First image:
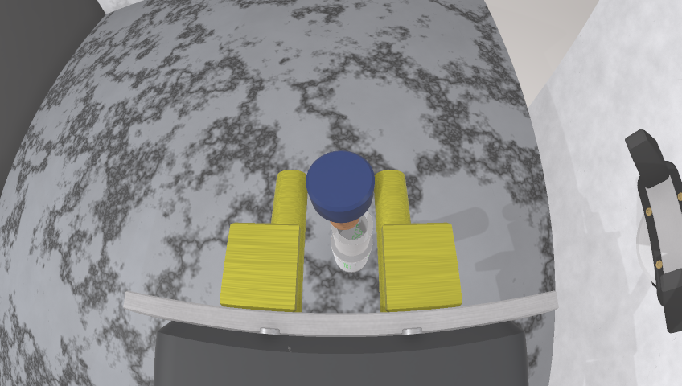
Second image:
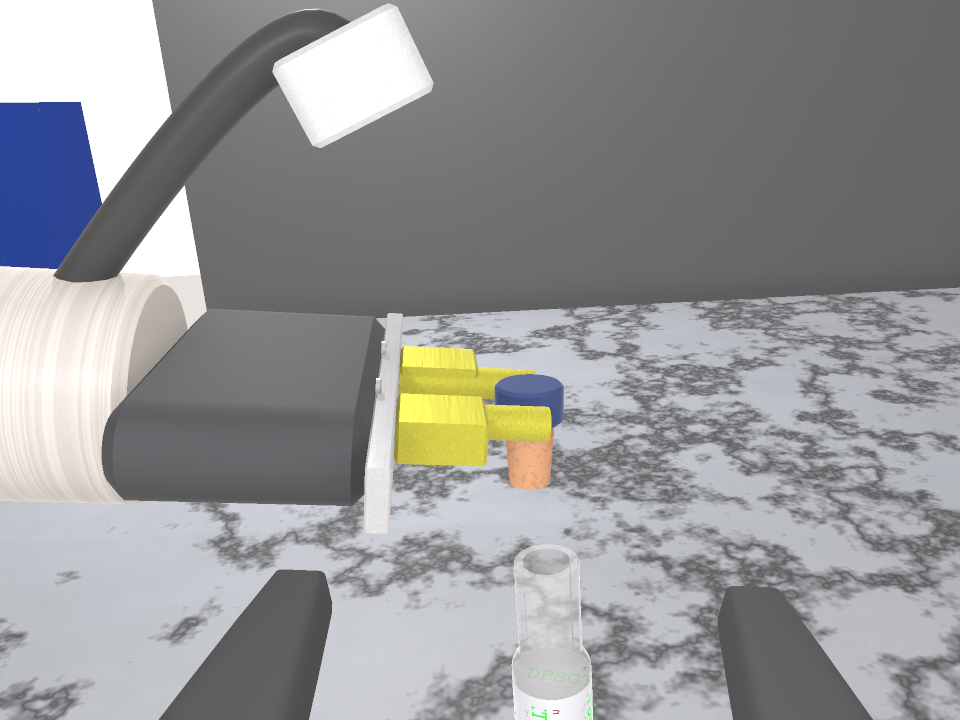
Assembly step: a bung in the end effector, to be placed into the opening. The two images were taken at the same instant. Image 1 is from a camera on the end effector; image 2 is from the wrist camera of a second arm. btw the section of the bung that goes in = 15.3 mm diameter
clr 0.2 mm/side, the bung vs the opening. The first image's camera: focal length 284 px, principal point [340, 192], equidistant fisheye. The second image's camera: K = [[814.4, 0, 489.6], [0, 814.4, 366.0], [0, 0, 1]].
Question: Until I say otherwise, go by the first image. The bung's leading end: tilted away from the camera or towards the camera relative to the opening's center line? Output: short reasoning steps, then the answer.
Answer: If it were straight, the bung would be seen about 18° from end-on
It's seen about 20° from end-on
Its top leans 20 - 18 = 2° away from the camera, so its leading end points towards the camera
Answer: Towards
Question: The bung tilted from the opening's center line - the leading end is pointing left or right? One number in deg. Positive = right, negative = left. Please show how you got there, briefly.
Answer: Leading end at [344, 215]
30 mm back along its center line: [340, 182]
If it were straight, that would be at [342, 186]
The difference has a component of 1.9 px left
At about 3.19 px/mm, that's 1.9 / 3.19 = 0.6 mm
Its top leans asin(0.6 / 30) = 1° that way, so its leading end points right
Answer: 1
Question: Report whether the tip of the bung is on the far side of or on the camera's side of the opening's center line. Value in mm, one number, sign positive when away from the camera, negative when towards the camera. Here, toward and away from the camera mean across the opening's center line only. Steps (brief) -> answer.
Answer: The first image: leading end at [344, 215], opening at [352, 224]
The second image: leading end at [529, 480], opening at [546, 561]
Let g be the gap along the axis, d the offset away from the first image's camera, and s the offset to the right in the first image
s ≈ -3.6 mm
In the first image it looks 3.8 mm out along the axis: 0.27 g + 0.96 d + 0.04 s = 3.8
In the second image it looks 25.3 mm out along the axis: 0.85 g + 0.06 d - 0.52 s = 25.3
Solving: g = 27.8 mm, d = -3.7 mm
Answer: -3.7
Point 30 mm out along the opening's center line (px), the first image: [352, 204]
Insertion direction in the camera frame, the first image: [0.03, 0.38, 0.93]
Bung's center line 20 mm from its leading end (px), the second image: [529, 422]
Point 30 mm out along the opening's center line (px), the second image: [542, 478]
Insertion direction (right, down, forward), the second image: [0.06, 0.95, 0.31]
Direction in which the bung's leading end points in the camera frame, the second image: [0.02, 0.96, 0.29]
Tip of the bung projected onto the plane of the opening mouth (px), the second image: [533, 556]
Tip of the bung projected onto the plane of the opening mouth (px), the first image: [345, 231]
